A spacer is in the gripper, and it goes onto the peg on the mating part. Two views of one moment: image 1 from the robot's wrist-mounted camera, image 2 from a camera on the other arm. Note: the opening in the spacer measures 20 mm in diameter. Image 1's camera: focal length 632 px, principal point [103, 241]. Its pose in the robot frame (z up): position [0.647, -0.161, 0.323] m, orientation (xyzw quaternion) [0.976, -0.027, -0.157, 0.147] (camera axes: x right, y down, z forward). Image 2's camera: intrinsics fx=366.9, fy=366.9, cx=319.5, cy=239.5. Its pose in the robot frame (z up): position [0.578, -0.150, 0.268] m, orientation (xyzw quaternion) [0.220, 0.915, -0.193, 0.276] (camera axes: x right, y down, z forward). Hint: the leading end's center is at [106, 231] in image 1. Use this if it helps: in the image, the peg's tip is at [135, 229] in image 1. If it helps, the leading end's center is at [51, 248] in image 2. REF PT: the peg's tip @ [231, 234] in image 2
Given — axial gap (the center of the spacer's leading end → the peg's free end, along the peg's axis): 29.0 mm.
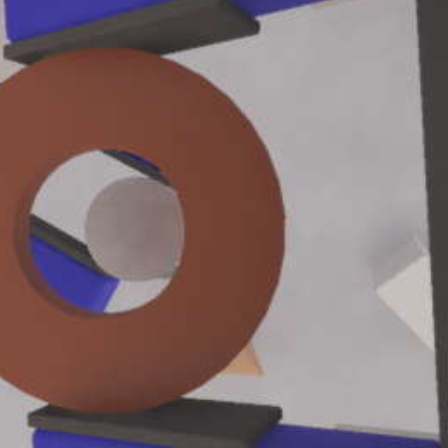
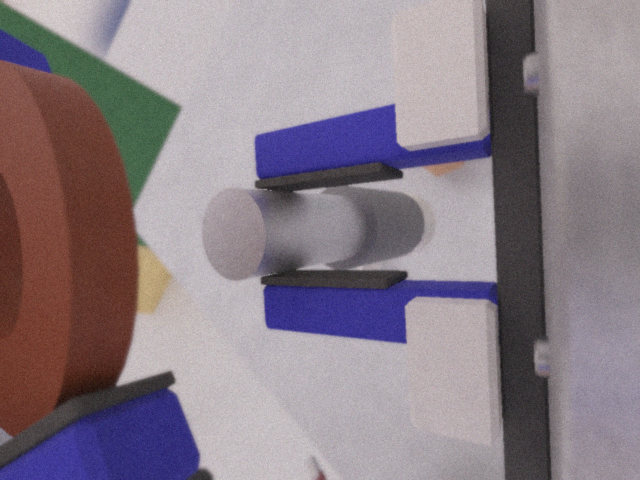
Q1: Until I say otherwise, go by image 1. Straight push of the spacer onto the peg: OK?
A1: Yes. It's lined up and straight, so push it straight on.

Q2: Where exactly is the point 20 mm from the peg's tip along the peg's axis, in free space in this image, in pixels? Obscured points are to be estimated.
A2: [114, 230]

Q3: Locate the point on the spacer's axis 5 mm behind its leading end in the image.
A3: [97, 231]

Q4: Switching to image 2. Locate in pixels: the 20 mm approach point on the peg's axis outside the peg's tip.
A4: [125, 241]

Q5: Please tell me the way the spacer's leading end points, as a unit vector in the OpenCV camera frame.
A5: [0.57, -0.06, 0.82]

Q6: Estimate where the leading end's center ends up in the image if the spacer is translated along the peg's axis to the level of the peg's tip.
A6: [229, 236]

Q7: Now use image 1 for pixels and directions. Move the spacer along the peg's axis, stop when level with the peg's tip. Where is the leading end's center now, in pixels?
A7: [139, 229]
